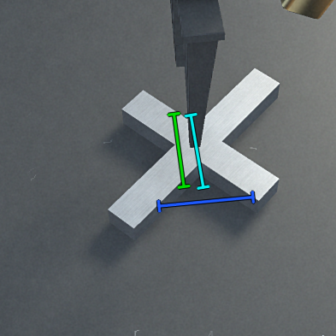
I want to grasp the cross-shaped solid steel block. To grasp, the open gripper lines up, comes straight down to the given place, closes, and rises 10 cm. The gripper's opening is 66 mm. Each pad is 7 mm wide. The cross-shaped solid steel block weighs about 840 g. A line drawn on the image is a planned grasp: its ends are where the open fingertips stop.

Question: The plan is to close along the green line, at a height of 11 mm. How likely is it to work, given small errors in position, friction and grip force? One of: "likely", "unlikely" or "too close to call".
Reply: unlikely
